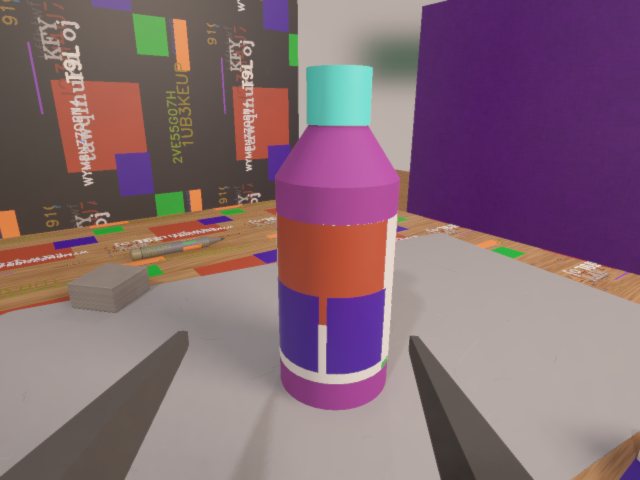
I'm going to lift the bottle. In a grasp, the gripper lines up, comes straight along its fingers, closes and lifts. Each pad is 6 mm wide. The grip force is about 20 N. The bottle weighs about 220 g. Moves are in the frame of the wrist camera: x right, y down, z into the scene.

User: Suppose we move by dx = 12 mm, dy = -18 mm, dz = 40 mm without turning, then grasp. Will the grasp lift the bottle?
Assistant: No

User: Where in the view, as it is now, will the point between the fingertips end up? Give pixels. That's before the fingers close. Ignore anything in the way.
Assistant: [330, 275]

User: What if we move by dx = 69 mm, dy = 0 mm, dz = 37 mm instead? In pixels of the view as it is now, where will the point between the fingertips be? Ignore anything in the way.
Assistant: [465, 318]

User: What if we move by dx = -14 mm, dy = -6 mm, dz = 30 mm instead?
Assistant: [267, 308]
